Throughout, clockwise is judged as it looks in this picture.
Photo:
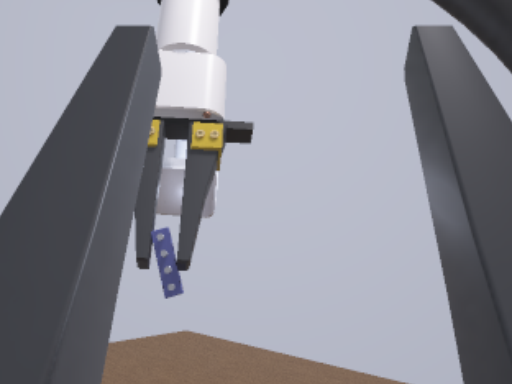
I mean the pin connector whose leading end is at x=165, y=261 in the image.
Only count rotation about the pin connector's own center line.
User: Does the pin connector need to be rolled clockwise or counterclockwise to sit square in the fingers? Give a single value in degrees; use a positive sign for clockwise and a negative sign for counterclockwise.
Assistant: 18
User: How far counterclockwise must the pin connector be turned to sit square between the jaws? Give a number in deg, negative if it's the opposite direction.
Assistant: -18
